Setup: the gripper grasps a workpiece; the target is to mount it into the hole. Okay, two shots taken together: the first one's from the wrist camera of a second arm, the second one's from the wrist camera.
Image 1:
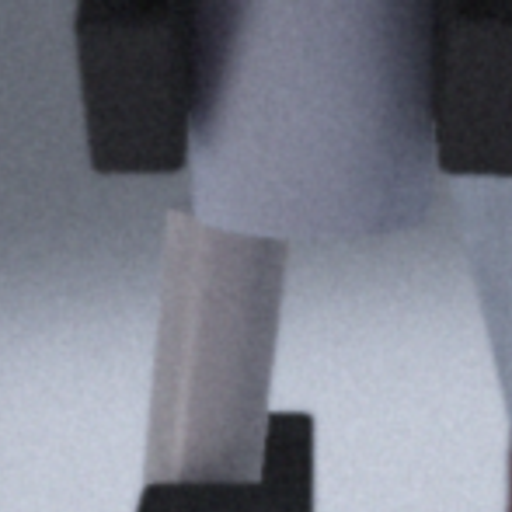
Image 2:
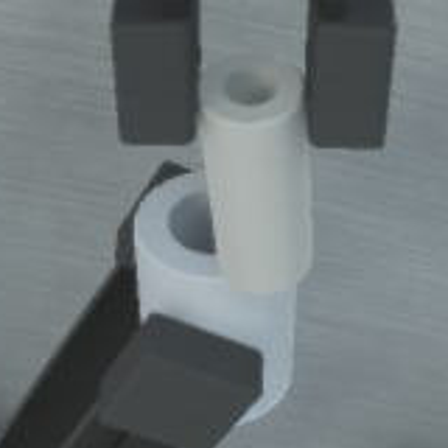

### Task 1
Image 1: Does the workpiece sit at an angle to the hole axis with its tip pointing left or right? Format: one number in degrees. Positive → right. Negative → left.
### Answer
+7

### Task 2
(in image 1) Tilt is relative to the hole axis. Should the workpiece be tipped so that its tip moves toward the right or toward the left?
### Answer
Its tip should move toward the left.

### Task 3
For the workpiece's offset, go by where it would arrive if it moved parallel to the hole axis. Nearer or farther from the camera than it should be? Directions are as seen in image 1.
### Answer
farther

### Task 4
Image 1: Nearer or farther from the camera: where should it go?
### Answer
nearer

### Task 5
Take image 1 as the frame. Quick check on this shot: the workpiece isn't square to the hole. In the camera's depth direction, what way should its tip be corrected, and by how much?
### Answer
Toward the camera, 4°

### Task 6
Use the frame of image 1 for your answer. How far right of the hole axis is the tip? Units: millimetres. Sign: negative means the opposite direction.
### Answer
-7.1

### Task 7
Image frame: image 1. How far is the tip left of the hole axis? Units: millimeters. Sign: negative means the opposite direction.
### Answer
+7.1
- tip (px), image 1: (230, 211)
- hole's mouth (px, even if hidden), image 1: (312, 212)
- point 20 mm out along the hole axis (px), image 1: (312, 428)
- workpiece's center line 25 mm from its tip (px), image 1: (201, 472)
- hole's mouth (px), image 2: (217, 220)
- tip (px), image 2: (265, 256)
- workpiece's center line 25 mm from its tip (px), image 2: (252, 107)
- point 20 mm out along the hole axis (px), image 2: (215, 91)
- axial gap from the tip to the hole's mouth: 1.2 mm
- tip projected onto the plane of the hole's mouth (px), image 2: (264, 263)
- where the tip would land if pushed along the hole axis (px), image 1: (230, 198)
